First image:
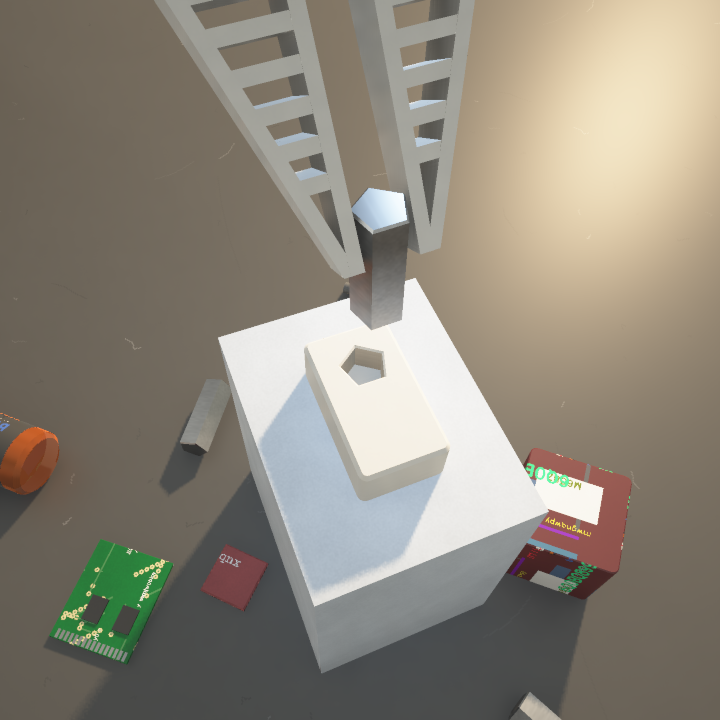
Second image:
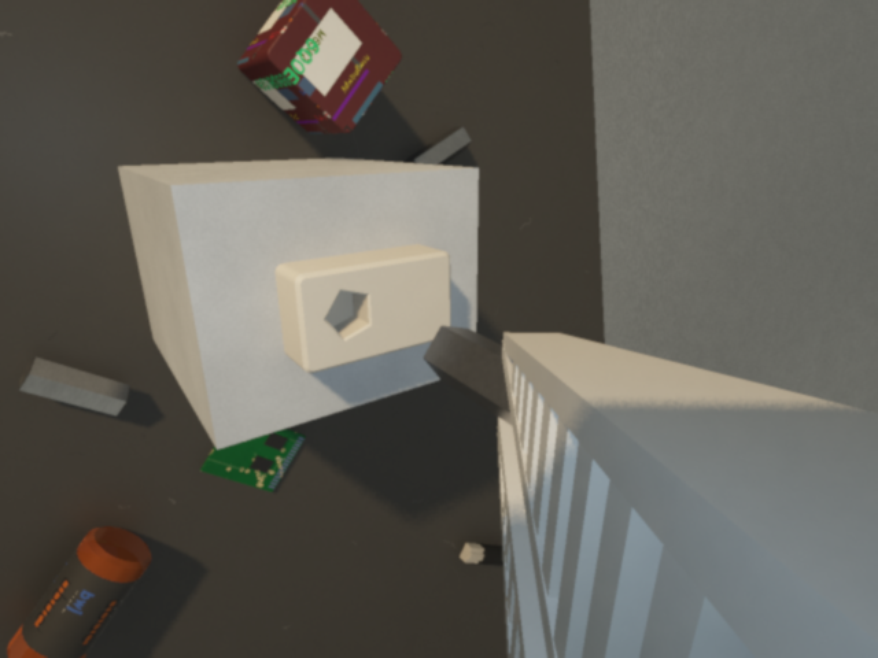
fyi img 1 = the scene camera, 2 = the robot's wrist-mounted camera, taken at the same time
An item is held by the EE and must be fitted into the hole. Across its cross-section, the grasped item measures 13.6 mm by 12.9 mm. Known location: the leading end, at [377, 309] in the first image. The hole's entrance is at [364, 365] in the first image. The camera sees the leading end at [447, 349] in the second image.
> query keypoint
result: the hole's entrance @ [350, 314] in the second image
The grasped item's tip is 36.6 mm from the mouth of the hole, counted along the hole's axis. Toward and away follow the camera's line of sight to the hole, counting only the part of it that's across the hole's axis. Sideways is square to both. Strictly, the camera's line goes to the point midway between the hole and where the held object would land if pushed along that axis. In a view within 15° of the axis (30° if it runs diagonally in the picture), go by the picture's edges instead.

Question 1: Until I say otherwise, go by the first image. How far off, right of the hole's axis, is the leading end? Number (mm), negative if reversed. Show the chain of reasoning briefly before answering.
Leading end at [377, 309], hole at [364, 365]
Gap along the axis ≈ 36.6 mm
Pushed straight in, it lands at [371, 382]
Its miss has a component of 8.8 px right
Scale that way ≈ 3.29 px/mm
Offset = 8.8 / 3.29 = 2.7 mm
Answer: 2.7
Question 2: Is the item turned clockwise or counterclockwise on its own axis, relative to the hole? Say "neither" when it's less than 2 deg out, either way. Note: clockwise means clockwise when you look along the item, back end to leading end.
neither
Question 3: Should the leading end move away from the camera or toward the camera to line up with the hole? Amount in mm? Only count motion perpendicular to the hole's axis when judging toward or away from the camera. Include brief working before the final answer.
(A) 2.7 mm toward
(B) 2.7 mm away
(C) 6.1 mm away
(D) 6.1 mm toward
The first image: leading end at [377, 309], hole at [364, 365]
The second image: leading end at [447, 349], hole at [350, 314]
Let g be the gap along the axis, d the offset away from the first image's camera, and s the offset to the right in the first image
s ≈ 2.7 mm
In the first image it looks 14.5 mm out along the axis: 0.54 g + 0.84 d - 0.01 s = 14.5
In the second image it looks 23.3 mm out along the axis: 0.51 g - 0.84 d - 0.17 s = 23.3
Solving: g = 36.5 mm, d = -6.1 mm
Answer: C
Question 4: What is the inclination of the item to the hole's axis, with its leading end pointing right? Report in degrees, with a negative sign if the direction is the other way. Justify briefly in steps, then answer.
Leading end at [377, 309]
30 mm back along its center line: [379, 228]
If it were straight, that would be at [384, 227]
The difference has a component of 4.5 px left
At about 4.53 px/mm, that's 4.5 / 4.53 = 1.0 mm
Its back end leans asin(1.0 / 30) = 2° that way, so its leading end points right
Answer: 2
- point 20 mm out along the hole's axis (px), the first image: [366, 326]
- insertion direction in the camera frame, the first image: [-0.03, 0.54, 0.84]
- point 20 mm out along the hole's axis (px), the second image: [386, 334]
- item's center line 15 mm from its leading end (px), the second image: [488, 373]
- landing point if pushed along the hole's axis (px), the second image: [371, 310]
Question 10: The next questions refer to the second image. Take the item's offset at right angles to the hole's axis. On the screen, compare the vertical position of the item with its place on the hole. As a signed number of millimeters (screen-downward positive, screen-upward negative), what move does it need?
+3.7 mm
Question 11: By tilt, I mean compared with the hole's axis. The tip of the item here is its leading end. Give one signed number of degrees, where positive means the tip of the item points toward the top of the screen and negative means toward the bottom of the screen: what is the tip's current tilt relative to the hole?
2
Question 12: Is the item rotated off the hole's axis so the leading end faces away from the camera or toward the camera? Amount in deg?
toward, 1 deg
